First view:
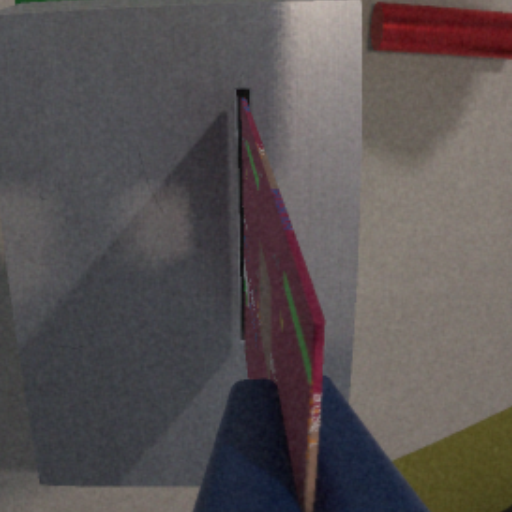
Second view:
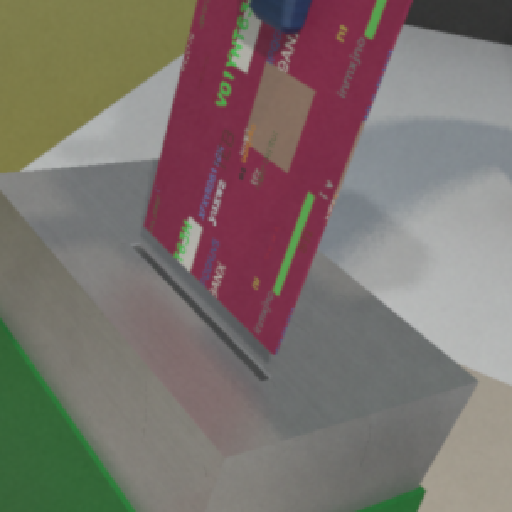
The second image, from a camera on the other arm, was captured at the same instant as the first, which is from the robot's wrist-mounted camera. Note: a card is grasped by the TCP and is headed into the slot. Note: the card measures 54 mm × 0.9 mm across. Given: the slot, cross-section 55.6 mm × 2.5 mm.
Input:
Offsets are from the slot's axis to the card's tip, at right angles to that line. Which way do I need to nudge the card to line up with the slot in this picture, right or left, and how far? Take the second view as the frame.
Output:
Left, 1 mm
